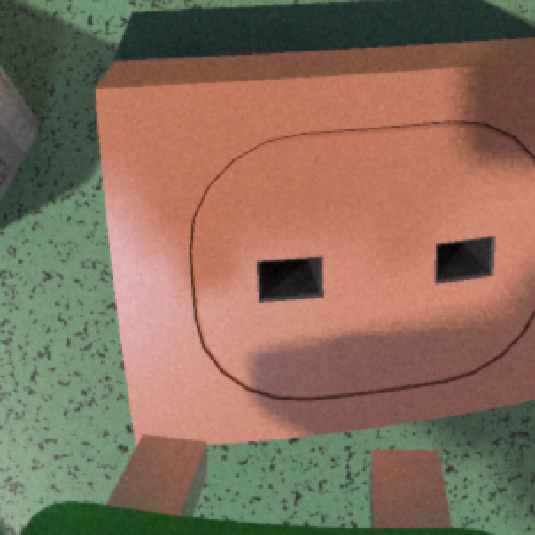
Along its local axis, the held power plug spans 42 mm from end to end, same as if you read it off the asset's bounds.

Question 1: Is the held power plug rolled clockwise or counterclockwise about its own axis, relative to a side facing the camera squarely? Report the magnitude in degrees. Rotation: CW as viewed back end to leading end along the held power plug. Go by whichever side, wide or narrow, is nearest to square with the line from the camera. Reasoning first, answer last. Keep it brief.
Across its leading end, its midline runs from (145, 447) to (436, 463)
Square to the camera, that would run from (145, 435) to (434, 475)
So it's rolled about 6° counterclockwise
=> 6 degrees counterclockwise

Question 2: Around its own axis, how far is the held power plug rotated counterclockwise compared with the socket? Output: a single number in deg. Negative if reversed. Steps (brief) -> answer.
Across its leading end, its midline runs from (145, 447) to (436, 463)
Matched to the socket, that would run from (145, 453) to (436, 457)
So it's rolled about 3° clockwise
=> -3

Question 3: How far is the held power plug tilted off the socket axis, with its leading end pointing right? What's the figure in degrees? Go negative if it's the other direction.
9

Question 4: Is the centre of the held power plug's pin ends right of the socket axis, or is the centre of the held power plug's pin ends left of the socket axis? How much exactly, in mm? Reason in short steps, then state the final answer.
Leading end at (288, 460), socket at (380, 271)
Gap along the axis ≈ 23.5 mm
Pushed straight in, it lands at (266, 344)
Its miss has a component of 132.2 px left
Scale that way ≈ 8.17 px/mm
Offset = 132.2 / 8.17 = 16.2 mm
=> 16.2 mm left

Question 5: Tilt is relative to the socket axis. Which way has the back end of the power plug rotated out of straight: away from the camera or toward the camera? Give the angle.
Toward the camera, 8°

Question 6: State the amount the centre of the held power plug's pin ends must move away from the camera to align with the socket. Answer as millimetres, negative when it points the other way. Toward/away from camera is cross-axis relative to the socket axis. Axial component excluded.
-4.6

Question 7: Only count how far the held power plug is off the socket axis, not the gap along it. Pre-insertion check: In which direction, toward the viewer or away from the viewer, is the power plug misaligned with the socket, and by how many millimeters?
Away from the viewer, 4.6 mm
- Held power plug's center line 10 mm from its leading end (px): (278, 522)
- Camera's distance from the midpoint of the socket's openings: 9.3 cm
